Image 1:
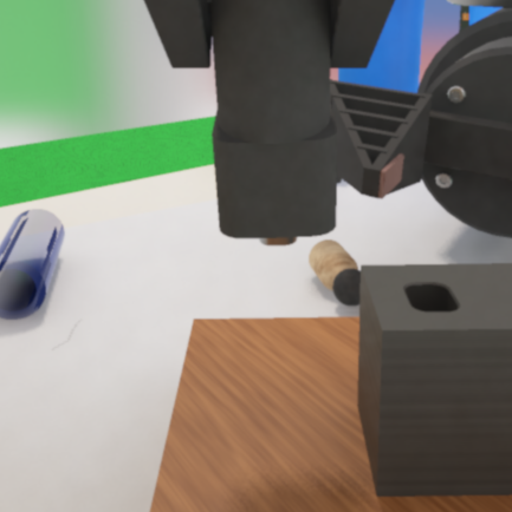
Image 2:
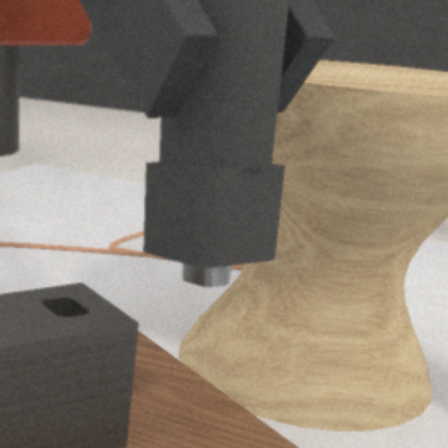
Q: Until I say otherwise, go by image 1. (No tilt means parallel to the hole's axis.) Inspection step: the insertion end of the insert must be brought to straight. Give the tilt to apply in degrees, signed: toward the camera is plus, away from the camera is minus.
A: 9°
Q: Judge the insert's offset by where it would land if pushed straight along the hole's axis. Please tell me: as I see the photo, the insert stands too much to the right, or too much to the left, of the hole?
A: Too much to the left
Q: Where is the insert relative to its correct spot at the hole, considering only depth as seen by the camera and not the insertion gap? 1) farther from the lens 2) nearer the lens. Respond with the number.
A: 1
